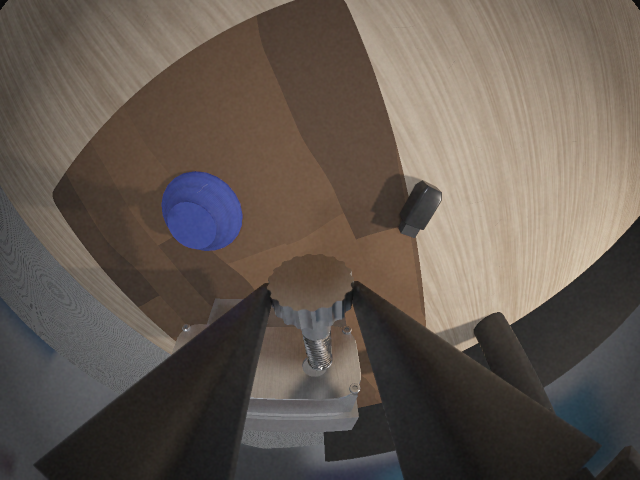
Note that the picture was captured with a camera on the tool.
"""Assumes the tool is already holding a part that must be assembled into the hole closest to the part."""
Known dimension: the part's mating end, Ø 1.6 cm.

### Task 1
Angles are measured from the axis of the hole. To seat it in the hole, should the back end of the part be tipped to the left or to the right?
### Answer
right
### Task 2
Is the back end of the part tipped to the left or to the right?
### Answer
left
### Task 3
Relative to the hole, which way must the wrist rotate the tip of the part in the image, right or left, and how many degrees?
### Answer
Left, 4 degrees
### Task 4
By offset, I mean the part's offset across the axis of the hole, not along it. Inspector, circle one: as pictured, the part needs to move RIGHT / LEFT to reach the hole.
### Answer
Left
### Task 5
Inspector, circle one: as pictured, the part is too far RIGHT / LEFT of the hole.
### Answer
Right
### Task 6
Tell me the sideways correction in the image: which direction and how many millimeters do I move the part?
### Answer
Left, 3.4 mm
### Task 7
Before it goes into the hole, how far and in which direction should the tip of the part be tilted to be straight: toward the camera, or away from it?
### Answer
2° away from the camera
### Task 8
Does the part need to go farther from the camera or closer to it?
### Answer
Closer to the camera, by 1.5 mm.
